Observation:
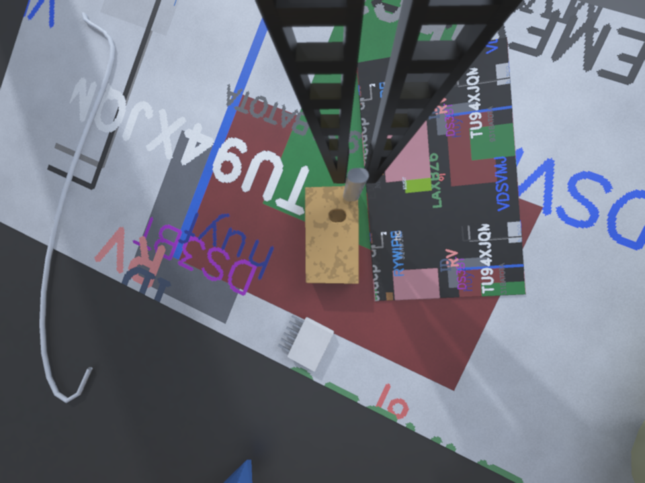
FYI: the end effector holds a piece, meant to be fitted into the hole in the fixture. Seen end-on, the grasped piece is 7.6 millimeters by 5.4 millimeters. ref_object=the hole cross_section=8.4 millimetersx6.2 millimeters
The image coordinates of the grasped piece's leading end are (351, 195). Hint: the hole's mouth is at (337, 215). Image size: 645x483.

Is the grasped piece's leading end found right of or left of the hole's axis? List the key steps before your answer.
Tip at (351, 195), hole at (337, 215)
Gap along the axis ≈ 2.8 mm
Pushed straight in, it lands at (351, 196)
Its miss has a component of 13.9 px right
Scale that way ≈ 2.11 px/mm
Offset = 13.9 / 2.11 = 6.6 mm
Final answer: right
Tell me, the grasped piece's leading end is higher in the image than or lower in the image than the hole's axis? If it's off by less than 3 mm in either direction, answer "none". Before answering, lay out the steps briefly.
Tip at (351, 195), hole at (337, 215)
Gap along the axis ≈ 2.8 mm
Pushed straight in, it lands at (351, 196)
Its miss has a component of 19.1 px up in the image
Scale that way ≈ 2.11 px/mm
Offset = 19.1 / 2.11 = 9.1 mm
Final answer: higher
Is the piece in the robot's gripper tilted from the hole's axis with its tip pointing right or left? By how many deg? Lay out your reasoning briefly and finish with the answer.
Tip at (351, 195)
20 mm back along its center line: (355, 181)
If it were straight, that would be at (349, 187)
The difference has a component of 6.2 px right
At about 2.61 px/mm, that's 6.2 / 2.61 = 2.4 mm
Its tail end leans asin(2.4 / 20) = 7° that way, so its tip points left
Final answer: 7 degrees left
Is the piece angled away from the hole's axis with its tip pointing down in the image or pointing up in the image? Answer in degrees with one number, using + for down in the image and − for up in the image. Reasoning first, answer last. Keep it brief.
Tip at (351, 195)
20 mm back along its center line: (355, 181)
If it were straight, that would be at (349, 187)
The difference has a component of 5.9 px up in the image
At about 2.6 px/mm, that's 5.9 / 2.6 = 2.3 mm
Its tail end leans asin(2.3 / 20) = 7° that way, so its tip points down in the image
Final answer: 7
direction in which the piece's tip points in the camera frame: [0.02, 0.10, 1.00]
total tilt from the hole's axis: 9 degrees
